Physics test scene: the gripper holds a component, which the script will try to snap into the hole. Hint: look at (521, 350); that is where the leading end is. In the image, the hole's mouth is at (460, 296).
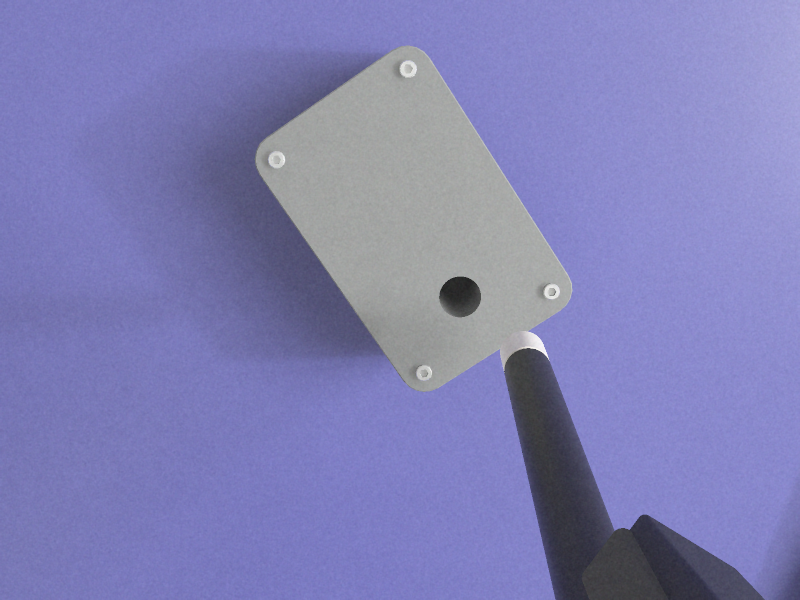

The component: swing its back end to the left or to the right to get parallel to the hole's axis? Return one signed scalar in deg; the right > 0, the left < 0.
+2

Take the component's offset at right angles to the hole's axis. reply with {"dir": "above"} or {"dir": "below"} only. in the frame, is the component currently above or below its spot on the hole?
{"dir": "below"}

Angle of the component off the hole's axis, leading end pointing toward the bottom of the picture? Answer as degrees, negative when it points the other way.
-3

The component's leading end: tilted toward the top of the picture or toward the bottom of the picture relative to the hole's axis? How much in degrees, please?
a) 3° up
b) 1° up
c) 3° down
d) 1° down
a
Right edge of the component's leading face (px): (539, 350)
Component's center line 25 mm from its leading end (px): (534, 393)
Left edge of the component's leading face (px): (504, 350)

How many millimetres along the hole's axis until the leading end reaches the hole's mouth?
Unclear from nearly end-on: roughly 8 to 30 mm. A look from the side would help.
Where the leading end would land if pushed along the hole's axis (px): (509, 325)
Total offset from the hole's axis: 13.9 mm
